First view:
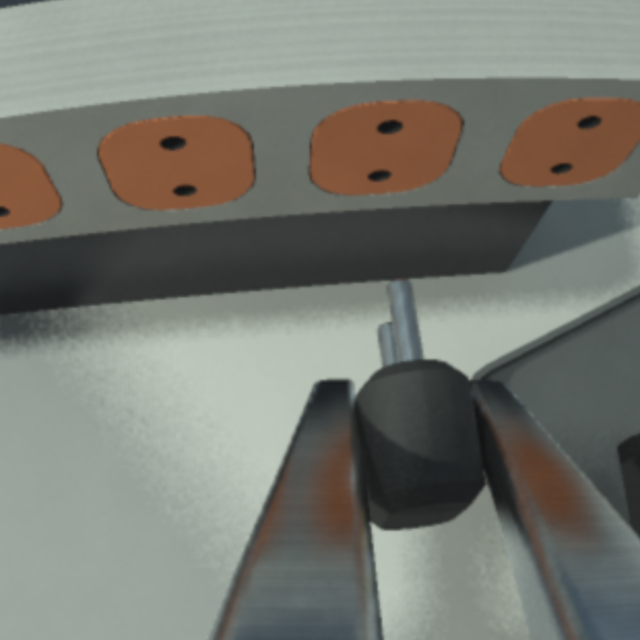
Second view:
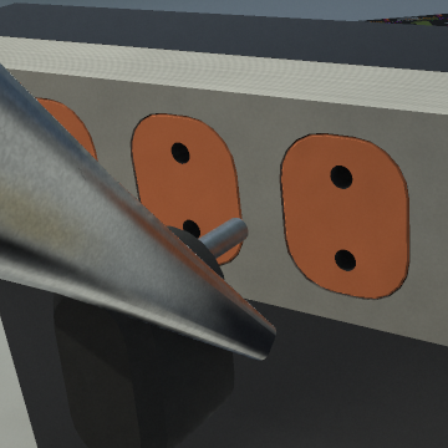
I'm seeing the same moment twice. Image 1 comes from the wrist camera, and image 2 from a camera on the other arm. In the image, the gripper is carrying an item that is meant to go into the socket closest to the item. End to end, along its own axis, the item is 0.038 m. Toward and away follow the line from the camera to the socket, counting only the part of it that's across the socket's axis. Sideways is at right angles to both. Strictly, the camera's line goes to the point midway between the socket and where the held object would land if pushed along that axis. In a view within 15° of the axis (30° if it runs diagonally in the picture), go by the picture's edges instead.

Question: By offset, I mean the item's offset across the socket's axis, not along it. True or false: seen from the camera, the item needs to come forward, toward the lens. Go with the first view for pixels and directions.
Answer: False
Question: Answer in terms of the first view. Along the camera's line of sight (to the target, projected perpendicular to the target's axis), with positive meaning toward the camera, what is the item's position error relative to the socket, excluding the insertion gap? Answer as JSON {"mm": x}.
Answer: {"mm": 3.1}
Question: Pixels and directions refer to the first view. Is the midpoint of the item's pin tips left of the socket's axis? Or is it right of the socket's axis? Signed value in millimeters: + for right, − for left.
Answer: -2.6
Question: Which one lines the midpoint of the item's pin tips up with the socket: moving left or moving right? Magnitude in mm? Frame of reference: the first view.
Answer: 2.6 mm right
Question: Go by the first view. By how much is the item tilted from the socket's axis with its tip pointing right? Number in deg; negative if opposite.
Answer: -1.2
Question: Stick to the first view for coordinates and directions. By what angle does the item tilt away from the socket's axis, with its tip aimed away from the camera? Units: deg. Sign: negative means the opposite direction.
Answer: 3.7
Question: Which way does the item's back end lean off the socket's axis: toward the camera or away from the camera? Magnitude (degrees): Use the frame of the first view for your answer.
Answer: 3.7° toward
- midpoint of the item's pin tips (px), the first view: (392, 305)
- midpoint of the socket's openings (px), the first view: (384, 152)
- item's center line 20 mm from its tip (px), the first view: (408, 413)
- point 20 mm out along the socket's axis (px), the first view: (398, 244)
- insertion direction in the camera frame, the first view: [-0.09, -0.96, 0.26]
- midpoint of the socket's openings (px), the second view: (343, 219)
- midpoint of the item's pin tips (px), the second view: (243, 278)
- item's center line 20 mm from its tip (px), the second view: (174, 327)
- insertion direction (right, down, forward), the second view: [0.48, -0.45, 0.75]
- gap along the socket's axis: 33.0 mm
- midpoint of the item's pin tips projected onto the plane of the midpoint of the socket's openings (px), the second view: (329, 206)
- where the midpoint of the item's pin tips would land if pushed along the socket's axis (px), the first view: (370, 146)
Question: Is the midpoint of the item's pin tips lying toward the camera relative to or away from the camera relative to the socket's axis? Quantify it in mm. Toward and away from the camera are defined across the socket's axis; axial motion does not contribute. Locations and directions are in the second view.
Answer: 0.4 mm away
